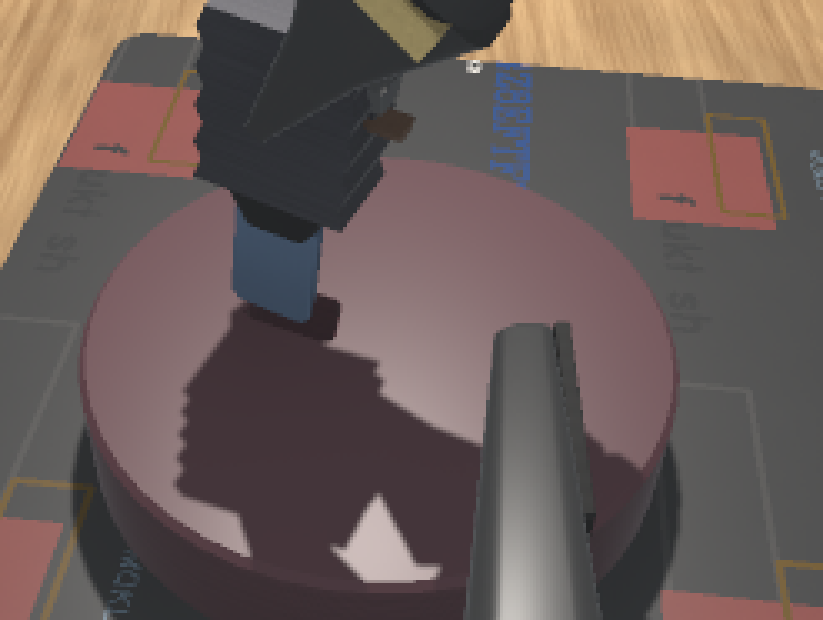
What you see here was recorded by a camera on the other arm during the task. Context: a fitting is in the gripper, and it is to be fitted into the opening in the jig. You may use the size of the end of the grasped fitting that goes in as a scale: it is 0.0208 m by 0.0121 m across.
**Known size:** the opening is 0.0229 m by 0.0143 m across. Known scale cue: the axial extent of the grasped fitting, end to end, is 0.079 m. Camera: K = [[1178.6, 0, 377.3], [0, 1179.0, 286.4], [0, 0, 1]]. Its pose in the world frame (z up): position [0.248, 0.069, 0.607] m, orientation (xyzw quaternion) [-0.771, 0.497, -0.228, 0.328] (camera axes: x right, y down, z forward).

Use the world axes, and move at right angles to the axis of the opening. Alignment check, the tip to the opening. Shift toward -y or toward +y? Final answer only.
-y
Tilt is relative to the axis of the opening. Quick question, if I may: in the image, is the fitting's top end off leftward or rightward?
It is off 5° rightward.
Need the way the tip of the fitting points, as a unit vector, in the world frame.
[-0.03, 0.09, -1.00]
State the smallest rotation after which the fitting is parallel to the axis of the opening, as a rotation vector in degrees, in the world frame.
[-5, -2, 0]
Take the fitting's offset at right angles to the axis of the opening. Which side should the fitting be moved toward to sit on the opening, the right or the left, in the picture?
right
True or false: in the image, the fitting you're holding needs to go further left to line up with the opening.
False
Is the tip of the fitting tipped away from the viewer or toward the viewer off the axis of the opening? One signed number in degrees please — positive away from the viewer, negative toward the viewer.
+1
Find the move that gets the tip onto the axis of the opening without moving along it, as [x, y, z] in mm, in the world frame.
[-0.2, -5.4, 0.0]
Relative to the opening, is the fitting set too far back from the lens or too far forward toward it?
Too far back from the lens, 2.7 mm.
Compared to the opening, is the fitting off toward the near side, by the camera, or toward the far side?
Toward the far side, 2.7 mm.
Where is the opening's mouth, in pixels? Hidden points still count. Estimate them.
(299, 310)
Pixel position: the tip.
(279, 296)
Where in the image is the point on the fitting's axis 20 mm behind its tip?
(284, 234)
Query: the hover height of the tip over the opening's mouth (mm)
2.1 mm
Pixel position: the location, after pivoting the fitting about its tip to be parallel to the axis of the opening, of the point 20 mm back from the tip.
(276, 233)
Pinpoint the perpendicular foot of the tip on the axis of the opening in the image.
(299, 303)
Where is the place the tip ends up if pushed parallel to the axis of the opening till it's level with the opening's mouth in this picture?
(279, 303)
